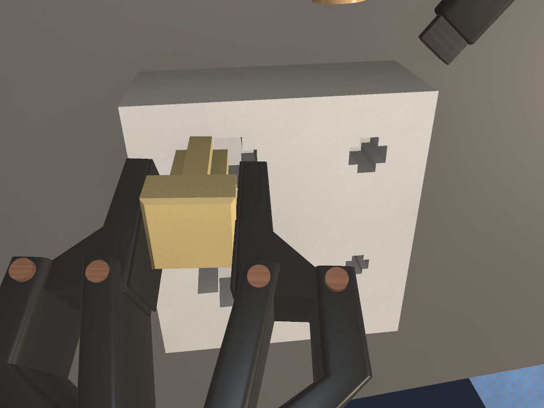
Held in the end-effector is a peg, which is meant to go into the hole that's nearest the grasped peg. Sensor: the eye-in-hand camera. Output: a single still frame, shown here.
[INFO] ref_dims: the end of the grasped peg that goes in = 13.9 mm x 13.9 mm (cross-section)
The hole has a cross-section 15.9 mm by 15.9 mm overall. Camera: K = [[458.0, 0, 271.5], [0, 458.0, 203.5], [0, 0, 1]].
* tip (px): x=202, y=159
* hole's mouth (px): x=229, y=163
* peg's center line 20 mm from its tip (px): x=196, y=200
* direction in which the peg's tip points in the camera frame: [-0.05, -0.58, 0.82]
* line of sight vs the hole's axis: 25 deg
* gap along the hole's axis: 1.8 mm
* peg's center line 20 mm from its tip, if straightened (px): x=201, y=194
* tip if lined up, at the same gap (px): x=229, y=166
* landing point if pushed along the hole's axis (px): x=202, y=156
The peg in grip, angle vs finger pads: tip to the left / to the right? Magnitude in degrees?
5 deg left
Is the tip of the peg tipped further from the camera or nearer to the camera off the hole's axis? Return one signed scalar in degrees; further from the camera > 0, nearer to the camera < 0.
-5
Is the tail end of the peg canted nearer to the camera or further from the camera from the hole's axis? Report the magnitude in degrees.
5 deg further
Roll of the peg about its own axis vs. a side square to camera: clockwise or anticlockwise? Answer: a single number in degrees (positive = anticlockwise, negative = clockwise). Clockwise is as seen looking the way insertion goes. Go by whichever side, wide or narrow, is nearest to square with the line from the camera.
11
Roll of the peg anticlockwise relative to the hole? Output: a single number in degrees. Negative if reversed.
-2
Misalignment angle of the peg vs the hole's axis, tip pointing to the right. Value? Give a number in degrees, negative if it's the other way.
3
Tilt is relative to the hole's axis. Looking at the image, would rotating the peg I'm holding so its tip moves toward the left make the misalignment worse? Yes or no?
No
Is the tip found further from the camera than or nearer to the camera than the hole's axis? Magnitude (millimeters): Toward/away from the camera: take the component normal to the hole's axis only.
2.3 mm nearer
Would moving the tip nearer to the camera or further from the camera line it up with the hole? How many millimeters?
2.3 mm further
